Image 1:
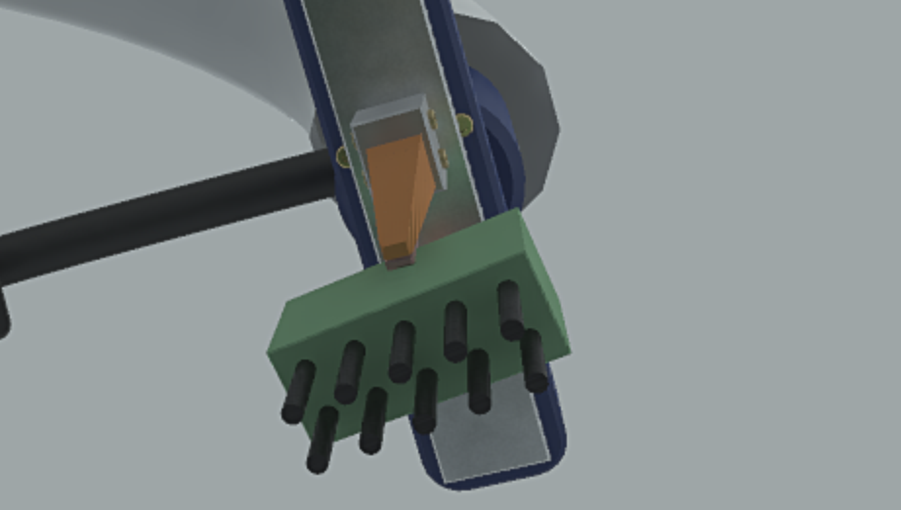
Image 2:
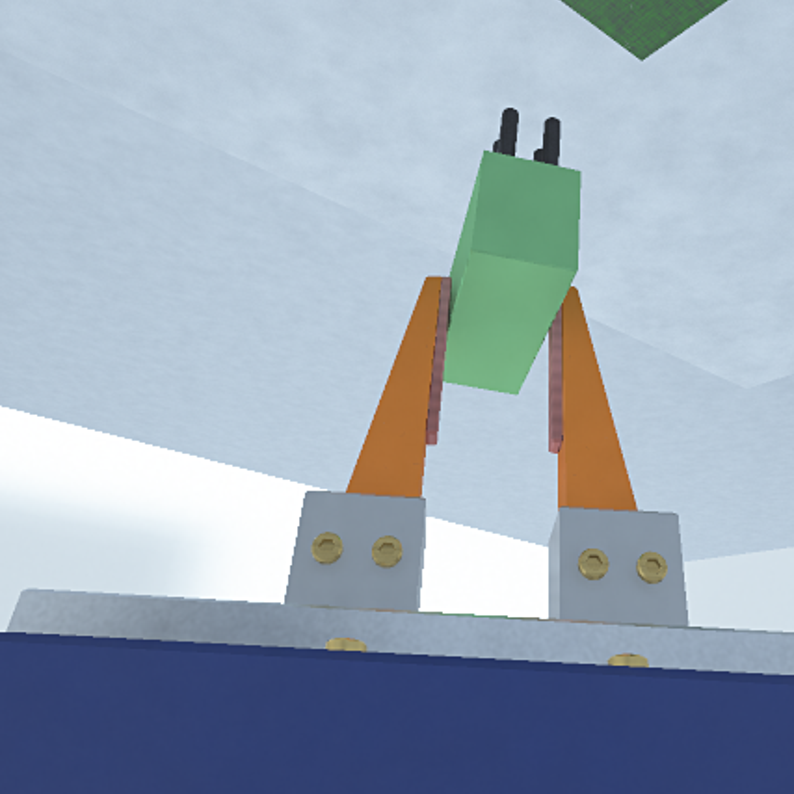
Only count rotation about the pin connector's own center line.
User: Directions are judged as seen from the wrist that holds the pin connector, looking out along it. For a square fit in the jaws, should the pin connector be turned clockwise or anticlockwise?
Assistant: anticlockwise
